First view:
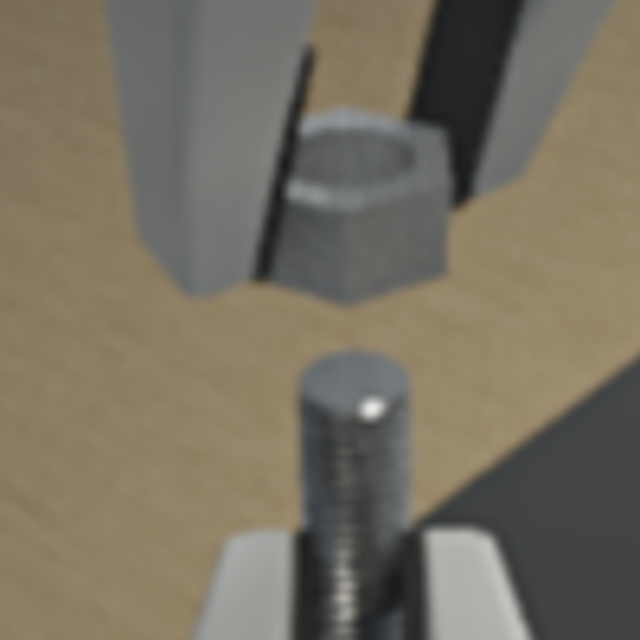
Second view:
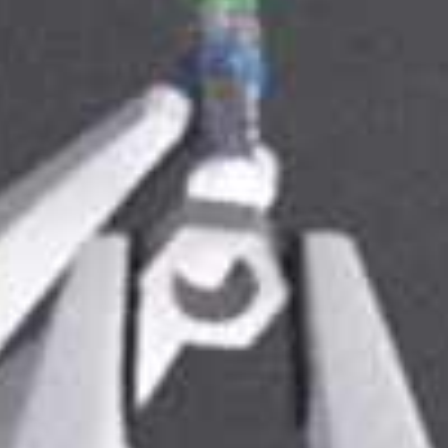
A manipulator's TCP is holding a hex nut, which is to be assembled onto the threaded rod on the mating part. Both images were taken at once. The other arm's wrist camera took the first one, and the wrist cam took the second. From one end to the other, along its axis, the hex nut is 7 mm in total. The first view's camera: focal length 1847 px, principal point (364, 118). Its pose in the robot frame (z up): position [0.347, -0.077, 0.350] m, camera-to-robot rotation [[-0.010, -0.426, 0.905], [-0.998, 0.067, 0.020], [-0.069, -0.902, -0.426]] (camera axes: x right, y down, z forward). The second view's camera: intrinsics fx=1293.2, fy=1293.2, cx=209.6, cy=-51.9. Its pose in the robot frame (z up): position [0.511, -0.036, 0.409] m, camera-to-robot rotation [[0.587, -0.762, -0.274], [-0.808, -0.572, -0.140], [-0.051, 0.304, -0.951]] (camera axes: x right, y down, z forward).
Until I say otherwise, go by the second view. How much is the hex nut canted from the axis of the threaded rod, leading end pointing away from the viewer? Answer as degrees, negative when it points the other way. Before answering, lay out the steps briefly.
Leading end at (213, 249)
10 mm back along its center line: (214, 307)
If it were straight, that would be at (214, 307)
The difference has a component of 0.0 px toward the viewer
At about 8.88 px/mm, that's 0.0 / 8.88 = 0.0 mm
Its back end leans asin(0.0 / 10) = 0° that way
Answer: 0
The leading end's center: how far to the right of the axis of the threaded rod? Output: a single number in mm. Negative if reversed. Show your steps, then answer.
Leading end at (213, 249), threaded rod at (223, 188)
Gap along the axis ≈ 10.6 mm
Pushed straight on, it lands at (213, 196)
Its miss has a component of 10.2 px to the left
Scale that way ≈ 9.05 px/mm
Offset = 10.2 / 9.05 = 1.1 mm
Answer: -1.1
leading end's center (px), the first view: (347, 251)
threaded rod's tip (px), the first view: (354, 378)
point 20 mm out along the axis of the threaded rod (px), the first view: (350, 111)
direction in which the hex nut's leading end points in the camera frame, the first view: [0.01, 0.91, 0.42]
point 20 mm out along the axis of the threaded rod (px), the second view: (225, 295)
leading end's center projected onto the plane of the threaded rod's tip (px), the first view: (348, 389)
